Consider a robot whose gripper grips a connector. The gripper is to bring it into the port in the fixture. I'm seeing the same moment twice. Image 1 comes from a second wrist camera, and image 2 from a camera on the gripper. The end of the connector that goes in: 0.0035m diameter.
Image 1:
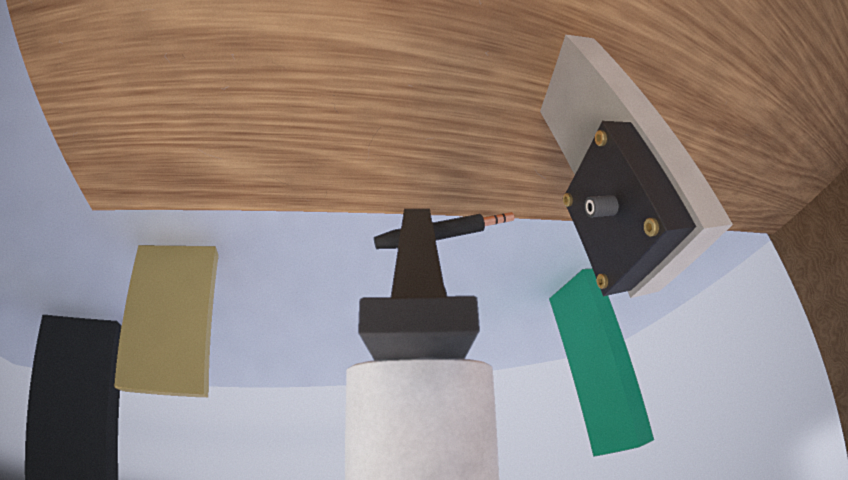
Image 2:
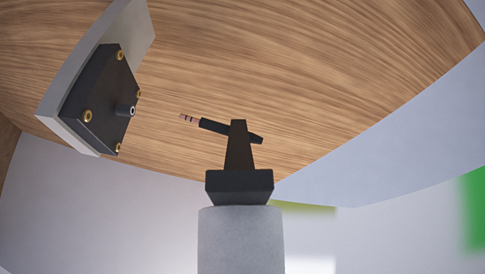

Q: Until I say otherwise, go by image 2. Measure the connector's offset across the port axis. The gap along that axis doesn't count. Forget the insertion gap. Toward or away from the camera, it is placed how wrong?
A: Too much toward the camera

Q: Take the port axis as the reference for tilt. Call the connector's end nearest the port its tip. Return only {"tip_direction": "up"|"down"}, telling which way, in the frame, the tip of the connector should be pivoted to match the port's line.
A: {"tip_direction": "down"}
